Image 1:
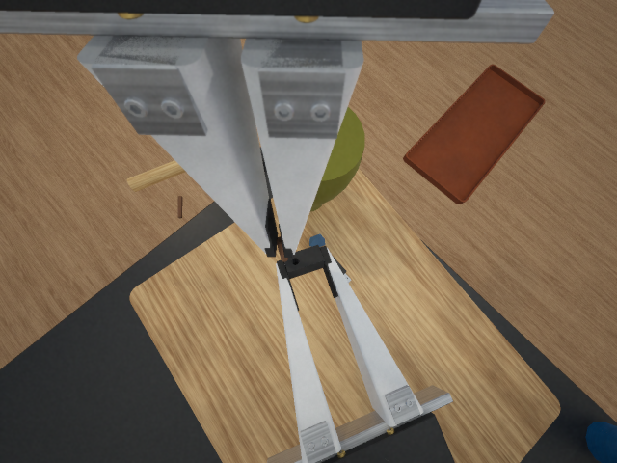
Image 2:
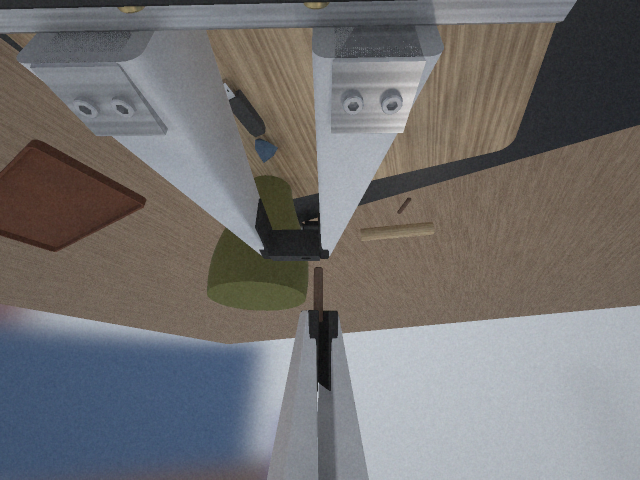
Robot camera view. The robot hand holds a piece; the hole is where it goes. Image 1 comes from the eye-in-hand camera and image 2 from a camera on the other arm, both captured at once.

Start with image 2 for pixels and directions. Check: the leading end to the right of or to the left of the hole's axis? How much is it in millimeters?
7.5 mm right

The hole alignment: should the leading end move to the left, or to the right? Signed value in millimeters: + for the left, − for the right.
7.5

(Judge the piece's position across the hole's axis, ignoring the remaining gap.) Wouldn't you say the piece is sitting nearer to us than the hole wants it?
No

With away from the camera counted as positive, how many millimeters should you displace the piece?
-2.3 mm

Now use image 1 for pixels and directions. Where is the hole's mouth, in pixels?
(295, 261)

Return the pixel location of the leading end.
(284, 258)

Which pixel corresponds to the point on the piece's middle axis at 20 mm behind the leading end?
(282, 247)

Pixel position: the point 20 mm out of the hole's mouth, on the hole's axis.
(294, 250)

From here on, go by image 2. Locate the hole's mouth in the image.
(306, 258)

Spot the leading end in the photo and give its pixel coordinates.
(318, 267)

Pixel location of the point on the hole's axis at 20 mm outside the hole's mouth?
(305, 292)

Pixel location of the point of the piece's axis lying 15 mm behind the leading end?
(318, 292)

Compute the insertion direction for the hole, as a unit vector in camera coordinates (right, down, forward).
[0.00, -0.96, 0.27]

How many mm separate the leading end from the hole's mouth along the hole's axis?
5.0 mm

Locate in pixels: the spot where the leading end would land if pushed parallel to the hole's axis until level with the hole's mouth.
(318, 259)

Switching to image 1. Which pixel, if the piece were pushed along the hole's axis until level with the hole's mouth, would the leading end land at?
(285, 261)
